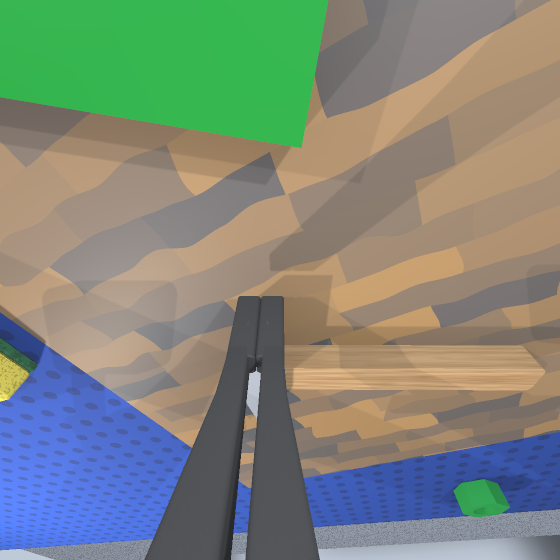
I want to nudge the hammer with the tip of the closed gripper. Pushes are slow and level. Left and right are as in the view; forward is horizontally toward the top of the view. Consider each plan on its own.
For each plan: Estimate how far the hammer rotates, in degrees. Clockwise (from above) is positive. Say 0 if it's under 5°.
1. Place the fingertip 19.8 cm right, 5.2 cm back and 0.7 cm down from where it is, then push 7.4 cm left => 0
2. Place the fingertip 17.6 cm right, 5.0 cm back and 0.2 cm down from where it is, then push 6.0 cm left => 0
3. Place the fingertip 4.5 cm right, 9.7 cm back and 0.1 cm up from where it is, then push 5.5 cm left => 21
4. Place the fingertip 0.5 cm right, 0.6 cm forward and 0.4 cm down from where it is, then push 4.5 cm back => 0
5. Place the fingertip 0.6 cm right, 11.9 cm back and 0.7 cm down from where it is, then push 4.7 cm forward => 8
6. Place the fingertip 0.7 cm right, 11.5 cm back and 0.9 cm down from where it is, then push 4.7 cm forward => 9
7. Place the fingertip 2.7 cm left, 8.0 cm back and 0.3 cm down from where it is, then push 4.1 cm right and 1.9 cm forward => -36
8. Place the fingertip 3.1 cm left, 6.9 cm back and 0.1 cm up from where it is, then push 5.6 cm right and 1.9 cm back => -38
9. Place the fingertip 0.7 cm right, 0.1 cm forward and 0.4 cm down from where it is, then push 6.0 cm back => 0
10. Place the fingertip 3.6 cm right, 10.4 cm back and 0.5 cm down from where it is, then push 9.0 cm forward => -60
